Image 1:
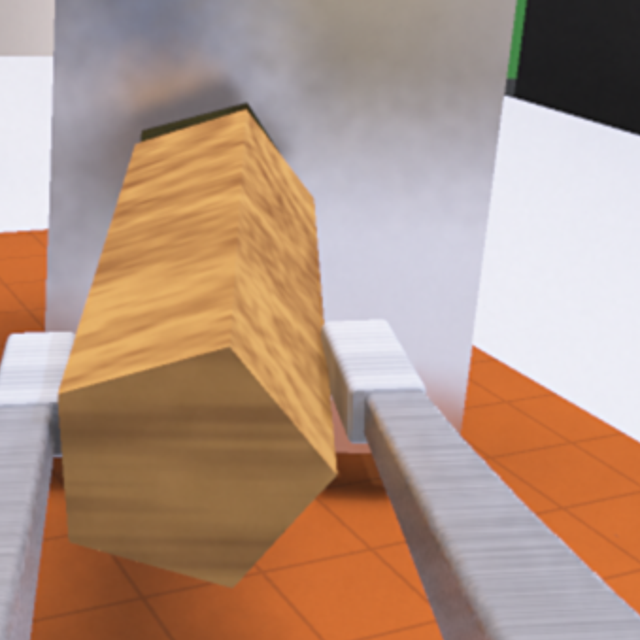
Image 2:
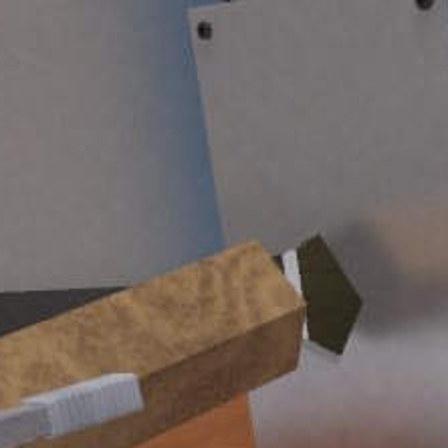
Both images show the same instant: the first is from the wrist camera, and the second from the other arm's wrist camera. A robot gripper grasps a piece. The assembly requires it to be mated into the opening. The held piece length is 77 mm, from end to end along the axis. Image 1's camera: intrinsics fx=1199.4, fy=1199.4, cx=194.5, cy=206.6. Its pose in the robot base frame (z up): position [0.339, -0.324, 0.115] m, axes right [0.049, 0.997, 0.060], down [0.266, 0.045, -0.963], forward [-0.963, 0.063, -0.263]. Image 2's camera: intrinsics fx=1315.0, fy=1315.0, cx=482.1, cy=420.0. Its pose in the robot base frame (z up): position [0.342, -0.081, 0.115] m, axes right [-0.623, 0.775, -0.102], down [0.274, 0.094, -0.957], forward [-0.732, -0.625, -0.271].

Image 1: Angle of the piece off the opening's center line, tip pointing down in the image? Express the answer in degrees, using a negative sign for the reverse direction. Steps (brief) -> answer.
Tip at [216, 198]
50 mm back along its center line: [199, 347]
If it were straight, that would be at [242, 301]
The difference has a component of 47.7 px down in the image
At about 7.42 px/mm, that's 47.7 / 7.42 = 6.4 mm
Its rear end leans asin(6.4 / 50) = 7° that way, so its tip points up in the image
Answer: -7
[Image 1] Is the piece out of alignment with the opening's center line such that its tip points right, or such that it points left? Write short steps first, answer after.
Tip at [216, 198]
50 mm back along its center line: [199, 347]
If it were straight, that would be at [242, 301]
The difference has a component of 42.9 px left
At about 7.89 px/mm, that's 42.9 / 7.89 = 5.4 mm
Its rear end leans asin(5.4 / 50) = 6° that way, so its tip points right
Answer: right
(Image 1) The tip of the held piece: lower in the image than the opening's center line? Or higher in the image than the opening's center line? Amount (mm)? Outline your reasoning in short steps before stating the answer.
Tip at [216, 198], opening at [213, 186]
Gap along the axis ≈ 14.5 mm
Pushed straight in, it lands at [210, 177]
Its miss has a component of 9.9 px up in the image
Scale that way ≈ 5.46 px/mm
Offset = 9.9 / 5.46 = 1.8 mm
Answer: higher, 1.8 mm
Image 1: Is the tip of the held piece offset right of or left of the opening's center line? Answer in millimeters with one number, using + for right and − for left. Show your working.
Tip at [216, 198], opening at [213, 186]
Gap along the axis ≈ 14.5 mm
Pushed straight in, it lands at [210, 177]
Its miss has a component of 2.1 px left
Scale that way ≈ 5.62 px/mm
Offset = 2.1 / 5.62 = 0.4 mm
Answer: -0.4
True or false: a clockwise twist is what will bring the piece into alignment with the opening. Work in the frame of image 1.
True
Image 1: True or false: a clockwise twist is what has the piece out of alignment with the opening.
False
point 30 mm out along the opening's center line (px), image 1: [225, 235]
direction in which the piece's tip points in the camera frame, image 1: [0.06, -0.39, 0.92]
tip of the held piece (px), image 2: [264, 305]
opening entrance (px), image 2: [313, 299]
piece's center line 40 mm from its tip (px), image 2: [113, 370]
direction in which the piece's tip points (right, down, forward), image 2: [0.68, -0.39, 0.62]
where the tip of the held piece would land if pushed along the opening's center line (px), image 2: [310, 292]
